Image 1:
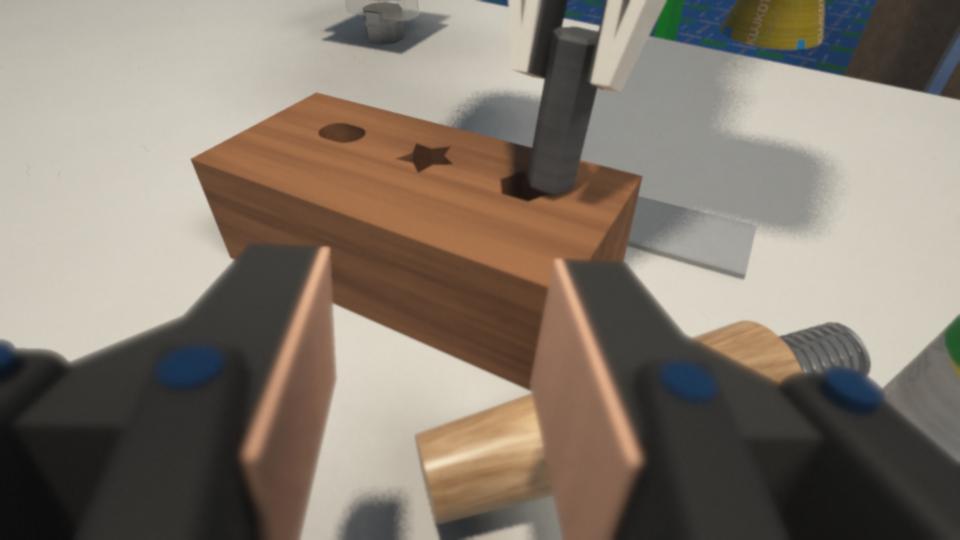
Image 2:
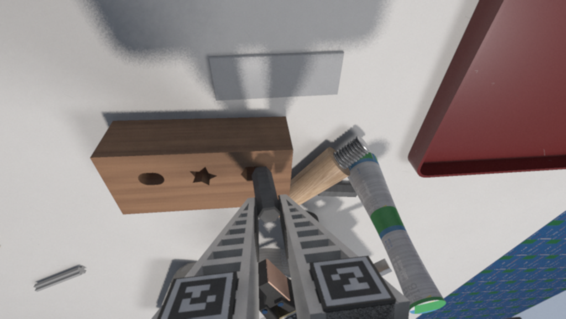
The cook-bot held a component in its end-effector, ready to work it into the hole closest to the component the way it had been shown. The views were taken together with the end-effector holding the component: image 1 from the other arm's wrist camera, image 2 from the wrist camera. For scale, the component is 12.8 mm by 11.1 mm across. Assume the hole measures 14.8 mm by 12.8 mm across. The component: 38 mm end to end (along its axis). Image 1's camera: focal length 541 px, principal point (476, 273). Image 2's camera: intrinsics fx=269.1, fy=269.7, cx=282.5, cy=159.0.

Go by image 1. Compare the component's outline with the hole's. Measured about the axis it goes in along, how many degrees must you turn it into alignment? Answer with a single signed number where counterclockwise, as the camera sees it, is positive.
-4 degrees
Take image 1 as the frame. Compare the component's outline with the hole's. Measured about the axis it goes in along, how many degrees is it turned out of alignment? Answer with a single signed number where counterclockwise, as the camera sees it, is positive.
+4 degrees
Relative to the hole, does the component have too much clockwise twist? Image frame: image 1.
No.
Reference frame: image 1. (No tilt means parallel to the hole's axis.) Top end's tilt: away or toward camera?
away
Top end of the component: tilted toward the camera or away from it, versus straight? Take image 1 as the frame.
Away
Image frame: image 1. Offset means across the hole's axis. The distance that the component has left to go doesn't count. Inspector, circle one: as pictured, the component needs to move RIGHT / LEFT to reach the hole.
Left
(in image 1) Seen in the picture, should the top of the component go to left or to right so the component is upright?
left
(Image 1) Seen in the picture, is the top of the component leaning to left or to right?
right
